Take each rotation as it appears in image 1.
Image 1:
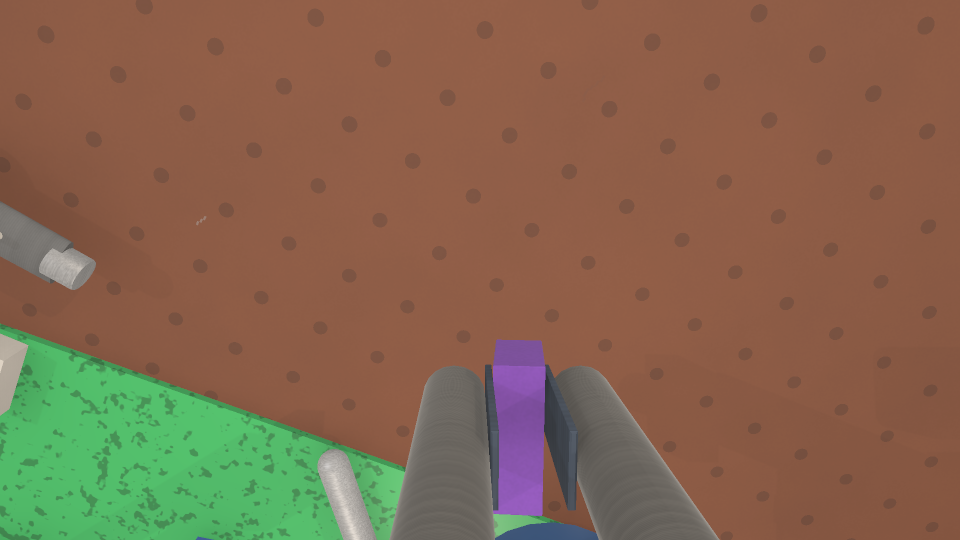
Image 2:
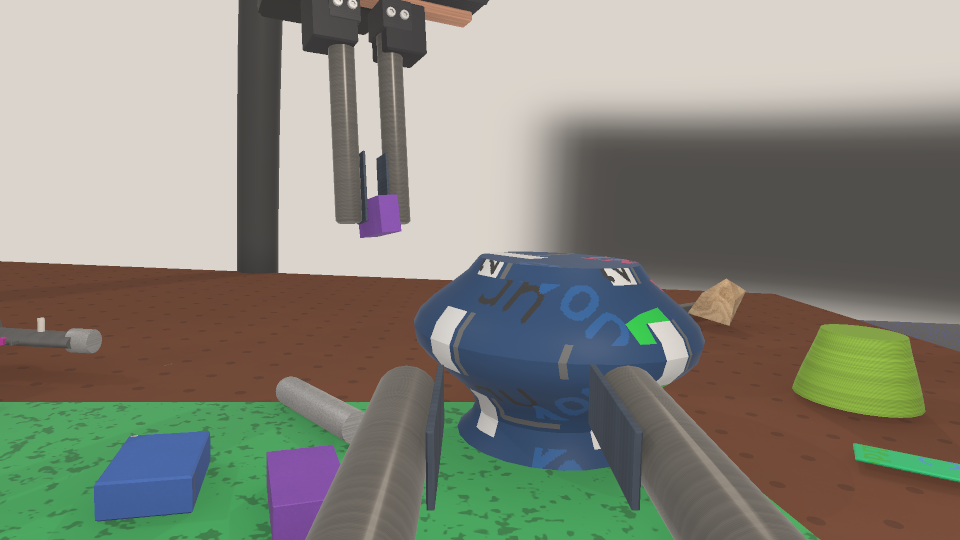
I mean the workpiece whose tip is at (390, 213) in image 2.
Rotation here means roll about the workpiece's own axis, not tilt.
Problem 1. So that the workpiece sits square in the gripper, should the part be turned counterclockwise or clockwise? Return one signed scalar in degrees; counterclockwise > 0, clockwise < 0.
+4
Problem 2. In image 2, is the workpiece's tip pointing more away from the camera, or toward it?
toward
